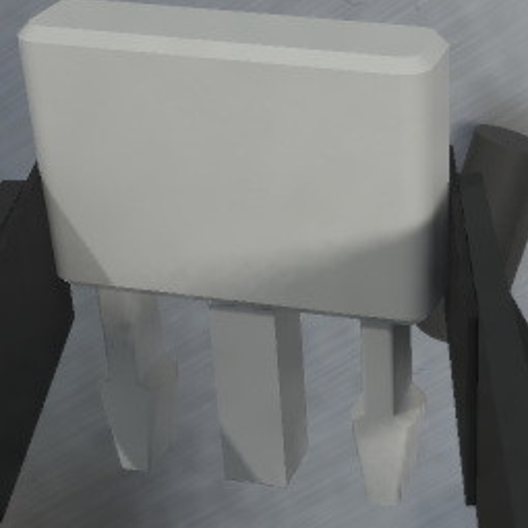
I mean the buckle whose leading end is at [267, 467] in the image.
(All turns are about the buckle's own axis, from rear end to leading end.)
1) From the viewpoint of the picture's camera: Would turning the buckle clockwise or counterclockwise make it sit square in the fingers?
counterclockwise
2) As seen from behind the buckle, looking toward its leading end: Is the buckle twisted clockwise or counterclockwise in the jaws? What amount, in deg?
17 degrees clockwise
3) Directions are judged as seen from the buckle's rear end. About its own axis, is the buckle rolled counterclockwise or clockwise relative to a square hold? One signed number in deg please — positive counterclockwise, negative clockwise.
-17
